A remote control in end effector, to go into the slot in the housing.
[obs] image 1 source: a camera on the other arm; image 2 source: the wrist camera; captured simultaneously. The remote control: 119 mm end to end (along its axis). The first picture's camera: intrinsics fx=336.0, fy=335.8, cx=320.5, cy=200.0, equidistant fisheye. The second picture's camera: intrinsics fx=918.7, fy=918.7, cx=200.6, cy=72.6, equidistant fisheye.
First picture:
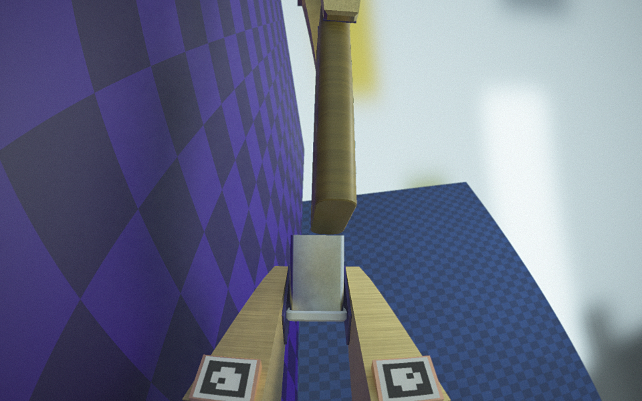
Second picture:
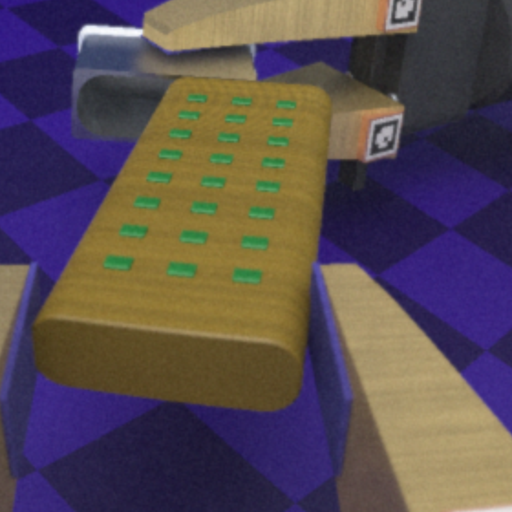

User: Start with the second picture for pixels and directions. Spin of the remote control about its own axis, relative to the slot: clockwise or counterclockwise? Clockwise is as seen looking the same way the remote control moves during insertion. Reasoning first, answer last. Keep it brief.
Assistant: Across its leading end, its midline runs from (168, 100) to (330, 112)
Matched to the slot, that would run from (168, 95) to (329, 118)
So it's rolled about 4° counterclockwise
Final answer: counterclockwise
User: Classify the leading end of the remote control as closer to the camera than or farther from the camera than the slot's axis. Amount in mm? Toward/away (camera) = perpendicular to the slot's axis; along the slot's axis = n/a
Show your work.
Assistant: The second picture: leading end at (248, 106), slot at (164, 109)
The first picture: leading end at (330, 220), slot at (317, 239)
Let g be the gap along the axis, d the offset away from the second picture's camera, and s the offset to the right in the second picture
s ≈ 24.2 mm
In the second picture it looks -1.6 mm out along the axis: 0.4 g + 0.91 d - 0.11 s = -1.6
In the first picture it looks 8.0 mm out along the axis: 1.0 g + 0.01 d + 0.06 s = 8.0
Solving: g = 6.6 mm, d = -1.7 mm
Final answer: closer, 1.7 mm
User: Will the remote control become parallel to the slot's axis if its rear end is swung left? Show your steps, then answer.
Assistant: Leading end at (248, 106)
50 mm back along its center line: (222, 185)
If it were straight, that would be at (264, 190)
The difference has a component of 41.1 px left
At about 4.3 px/mm, that's 41.1 / 4.3 = 9.6 mm
Its rear end leans asin(9.6 / 50) = 11° that way, so its leading end points right
Final answer: no
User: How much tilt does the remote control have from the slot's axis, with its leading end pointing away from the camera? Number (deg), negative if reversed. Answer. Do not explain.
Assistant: +2
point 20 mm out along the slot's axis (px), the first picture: (318, 198)
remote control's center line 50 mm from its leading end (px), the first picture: (331, 120)
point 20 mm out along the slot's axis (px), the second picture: (163, 139)
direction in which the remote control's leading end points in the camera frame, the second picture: [0.17, -0.33, 0.93]
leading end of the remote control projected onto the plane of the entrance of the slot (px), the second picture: (246, 97)
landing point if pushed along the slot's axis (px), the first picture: (330, 235)
